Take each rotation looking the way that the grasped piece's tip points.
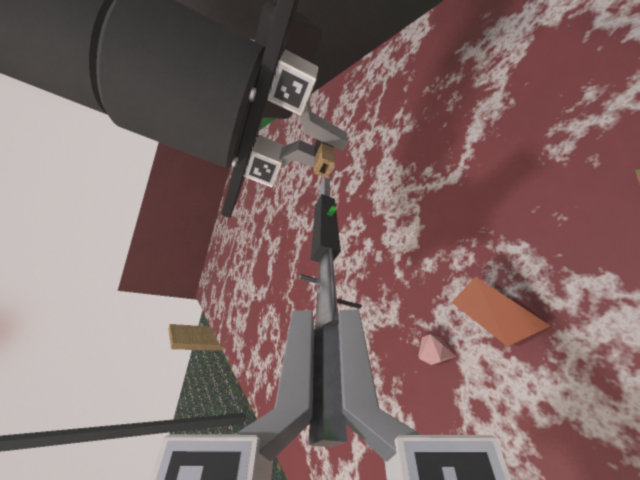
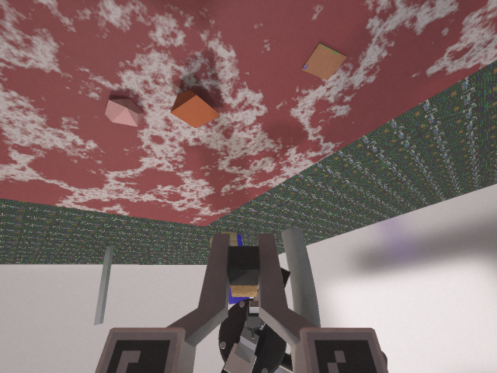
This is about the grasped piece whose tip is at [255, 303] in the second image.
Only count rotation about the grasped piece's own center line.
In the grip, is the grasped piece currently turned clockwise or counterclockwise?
clockwise
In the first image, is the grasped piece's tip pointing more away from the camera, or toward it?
away
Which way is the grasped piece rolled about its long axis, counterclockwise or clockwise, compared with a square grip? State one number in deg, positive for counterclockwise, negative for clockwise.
-27
